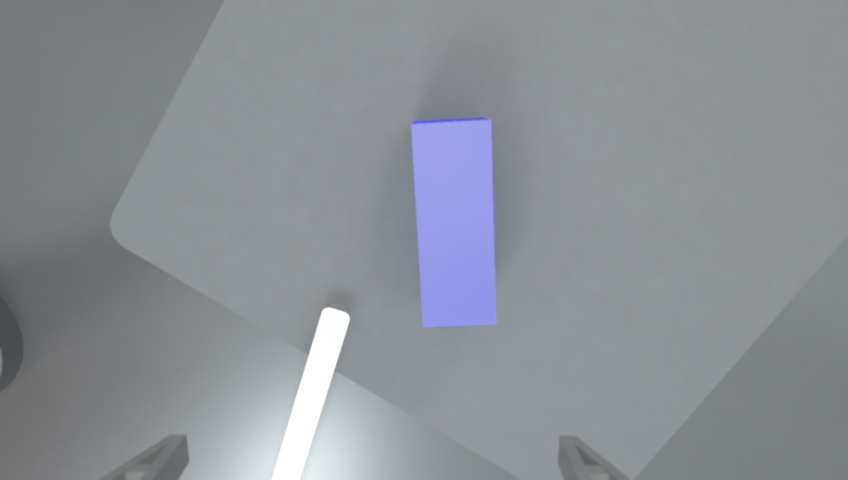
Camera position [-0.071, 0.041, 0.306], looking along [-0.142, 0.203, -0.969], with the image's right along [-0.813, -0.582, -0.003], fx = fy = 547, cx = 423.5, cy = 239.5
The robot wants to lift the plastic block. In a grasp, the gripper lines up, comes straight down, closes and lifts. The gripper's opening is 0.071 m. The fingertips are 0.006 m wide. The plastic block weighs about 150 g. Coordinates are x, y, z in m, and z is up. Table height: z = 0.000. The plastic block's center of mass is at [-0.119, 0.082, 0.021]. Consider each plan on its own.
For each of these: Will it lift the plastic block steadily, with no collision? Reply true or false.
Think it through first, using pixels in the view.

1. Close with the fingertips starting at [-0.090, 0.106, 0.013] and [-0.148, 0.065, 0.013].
Open fingertips: [385, 220] and [514, 221]
Their height above the table: 0.013 m
Way in: clear.
The fingers overlap it by 0.029 m from their tips.
Width at the pads: 0.037 m
Once gripped, the pads press on it head-on.
Weight: about 150 g
Center of mass: [453, 219], 0.003 m horizontally from the middle of where it's gripped
The pads can hold that.
Answer: true

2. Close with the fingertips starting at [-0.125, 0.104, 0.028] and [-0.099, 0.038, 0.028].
Open fingertips: [439, 261] and [475, 129]
Their height above the table: 0.028 m
Way in: a finger hits the plastic block at [434, 267].
Answer: false
